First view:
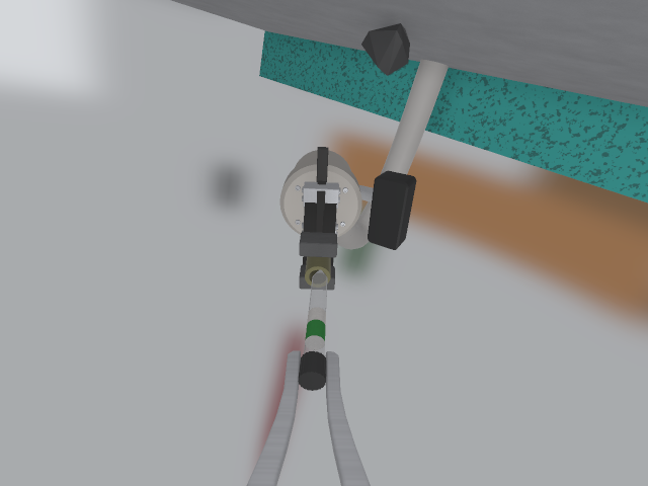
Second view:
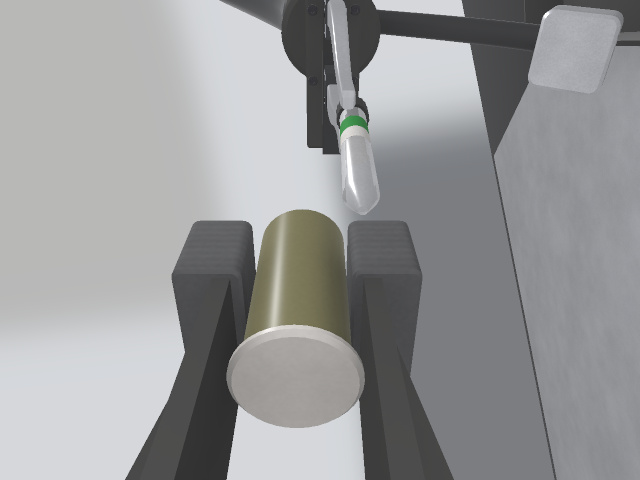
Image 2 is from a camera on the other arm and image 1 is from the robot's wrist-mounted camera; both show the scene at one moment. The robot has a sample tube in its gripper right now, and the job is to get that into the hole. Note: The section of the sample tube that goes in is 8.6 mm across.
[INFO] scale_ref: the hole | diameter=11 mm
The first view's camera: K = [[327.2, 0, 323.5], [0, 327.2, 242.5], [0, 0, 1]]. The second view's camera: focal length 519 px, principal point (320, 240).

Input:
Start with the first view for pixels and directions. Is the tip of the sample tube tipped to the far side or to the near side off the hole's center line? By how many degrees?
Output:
far side, 1°
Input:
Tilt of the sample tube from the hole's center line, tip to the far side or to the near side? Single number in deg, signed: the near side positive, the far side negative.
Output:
-1
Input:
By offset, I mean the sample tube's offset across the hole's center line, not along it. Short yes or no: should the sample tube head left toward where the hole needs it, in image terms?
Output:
Yes
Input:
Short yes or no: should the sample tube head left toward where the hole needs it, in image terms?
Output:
Yes
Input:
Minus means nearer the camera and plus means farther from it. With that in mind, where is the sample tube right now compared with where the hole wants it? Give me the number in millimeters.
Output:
-13 mm
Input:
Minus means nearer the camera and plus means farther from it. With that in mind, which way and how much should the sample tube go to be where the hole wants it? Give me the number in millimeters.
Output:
+13 mm
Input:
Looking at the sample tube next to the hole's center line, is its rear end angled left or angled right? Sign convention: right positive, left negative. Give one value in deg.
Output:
-1
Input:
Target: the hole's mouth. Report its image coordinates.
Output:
(317, 277)
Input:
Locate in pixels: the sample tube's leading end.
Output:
(320, 271)
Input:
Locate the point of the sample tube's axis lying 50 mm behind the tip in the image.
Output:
(315, 333)
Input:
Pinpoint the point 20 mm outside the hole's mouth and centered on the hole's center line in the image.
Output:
(316, 297)
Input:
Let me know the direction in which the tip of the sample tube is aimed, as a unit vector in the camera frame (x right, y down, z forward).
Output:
[0.03, -0.48, 0.88]
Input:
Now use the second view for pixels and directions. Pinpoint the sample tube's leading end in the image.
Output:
(362, 210)
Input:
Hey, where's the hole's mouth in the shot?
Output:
(303, 245)
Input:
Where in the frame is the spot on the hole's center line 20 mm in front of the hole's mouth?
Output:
(305, 199)
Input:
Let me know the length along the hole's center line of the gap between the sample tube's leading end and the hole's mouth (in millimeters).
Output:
12 mm
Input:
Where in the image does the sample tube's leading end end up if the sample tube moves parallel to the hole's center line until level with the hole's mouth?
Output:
(367, 238)
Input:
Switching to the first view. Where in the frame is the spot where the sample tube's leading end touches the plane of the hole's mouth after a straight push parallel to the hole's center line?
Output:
(320, 260)
